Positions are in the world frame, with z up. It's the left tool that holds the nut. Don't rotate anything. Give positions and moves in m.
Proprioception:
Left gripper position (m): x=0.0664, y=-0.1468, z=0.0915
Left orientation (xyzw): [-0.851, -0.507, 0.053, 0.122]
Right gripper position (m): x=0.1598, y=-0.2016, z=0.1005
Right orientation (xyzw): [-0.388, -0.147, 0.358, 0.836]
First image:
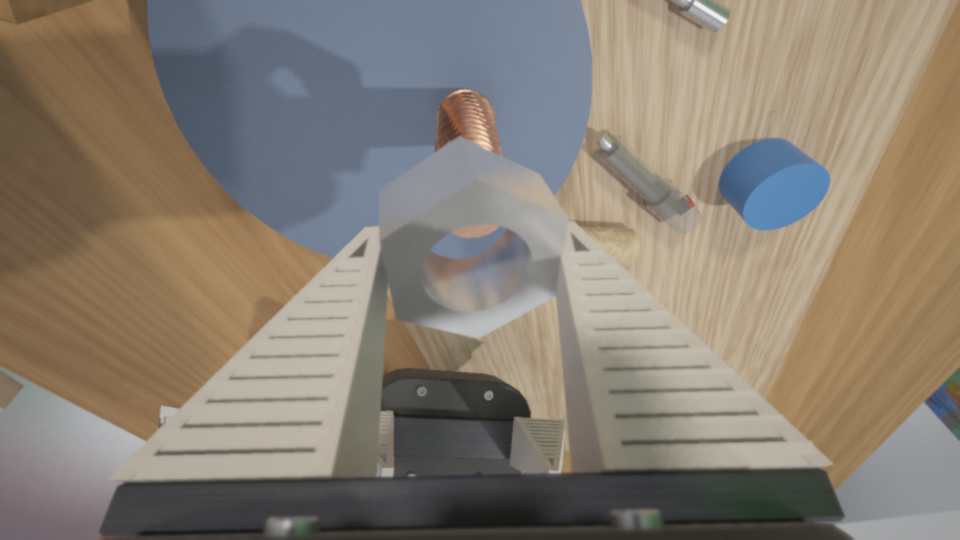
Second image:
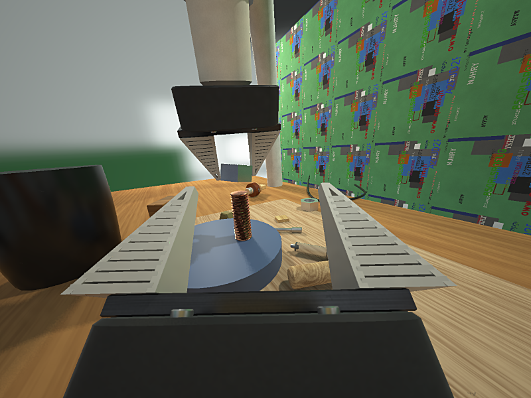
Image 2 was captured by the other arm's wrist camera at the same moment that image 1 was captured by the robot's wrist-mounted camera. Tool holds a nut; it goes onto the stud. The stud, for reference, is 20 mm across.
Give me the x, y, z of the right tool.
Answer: x=0.1598, y=-0.2016, z=0.1005

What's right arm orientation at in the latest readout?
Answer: [-0.388, -0.147, 0.358, 0.836]

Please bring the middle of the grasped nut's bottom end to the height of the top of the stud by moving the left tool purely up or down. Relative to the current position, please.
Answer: x=0.0000, y=0.0000, z=-0.0126
